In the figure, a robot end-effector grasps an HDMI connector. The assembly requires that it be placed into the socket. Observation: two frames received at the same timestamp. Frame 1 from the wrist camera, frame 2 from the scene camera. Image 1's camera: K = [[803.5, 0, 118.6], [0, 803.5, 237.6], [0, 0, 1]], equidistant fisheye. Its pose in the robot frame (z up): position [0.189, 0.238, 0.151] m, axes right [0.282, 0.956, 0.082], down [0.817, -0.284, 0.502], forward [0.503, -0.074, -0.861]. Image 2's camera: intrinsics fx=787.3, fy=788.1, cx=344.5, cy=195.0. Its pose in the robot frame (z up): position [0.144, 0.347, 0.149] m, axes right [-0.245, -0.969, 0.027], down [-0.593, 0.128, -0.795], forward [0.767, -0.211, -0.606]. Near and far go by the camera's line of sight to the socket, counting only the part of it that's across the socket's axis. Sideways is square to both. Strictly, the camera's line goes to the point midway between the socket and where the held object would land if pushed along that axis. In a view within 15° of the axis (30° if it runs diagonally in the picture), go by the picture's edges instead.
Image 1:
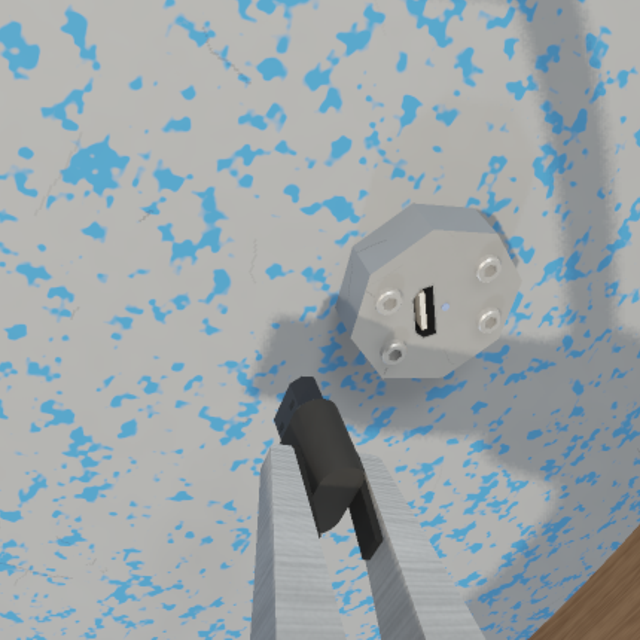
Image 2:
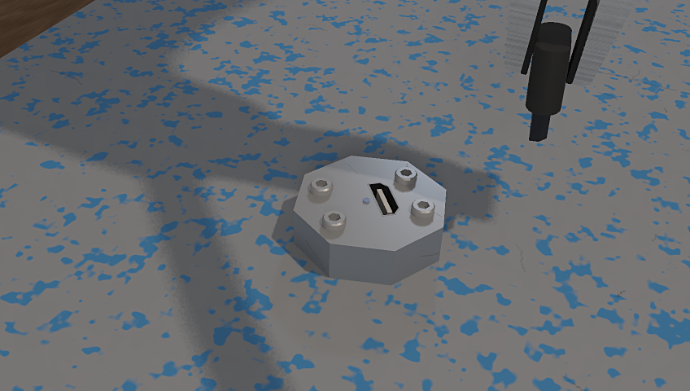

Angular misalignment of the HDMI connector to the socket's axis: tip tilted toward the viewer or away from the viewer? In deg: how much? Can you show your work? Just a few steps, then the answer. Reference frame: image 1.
If it were straight, the HDMI connector would be seen about 45° from end-on
It's seen about 48° from end-on
Its back end leans 48 - 45 = 3° away from the viewer, so its tip points toward the viewer
Answer: toward, 3°
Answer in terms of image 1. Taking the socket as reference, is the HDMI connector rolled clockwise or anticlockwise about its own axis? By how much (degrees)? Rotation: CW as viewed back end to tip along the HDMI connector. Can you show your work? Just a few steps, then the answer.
Across its tip, its midline runs from (281, 401) to (301, 402)
Matched to the socket, that would run from (280, 405) to (302, 398)
So it's rolled about 28° clockwise
Answer: clockwise, 28°
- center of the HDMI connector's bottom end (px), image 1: (291, 401)
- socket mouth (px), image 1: (424, 313)
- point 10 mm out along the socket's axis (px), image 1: (440, 338)
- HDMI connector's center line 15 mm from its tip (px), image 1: (312, 456)
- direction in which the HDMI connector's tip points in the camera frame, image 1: [-0.11, -0.53, 0.84]
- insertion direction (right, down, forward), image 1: [-0.08, -0.50, 0.86]
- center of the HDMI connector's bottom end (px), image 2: (538, 128)
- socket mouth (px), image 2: (384, 198)
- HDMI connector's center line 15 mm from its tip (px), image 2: (547, 78)
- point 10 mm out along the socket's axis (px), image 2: (386, 169)
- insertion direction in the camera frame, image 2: [-0.03, 0.80, 0.61]
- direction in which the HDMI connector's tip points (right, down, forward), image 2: [0.00, 0.82, 0.57]
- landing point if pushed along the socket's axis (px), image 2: (523, 203)
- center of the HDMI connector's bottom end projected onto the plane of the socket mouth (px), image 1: (263, 326)
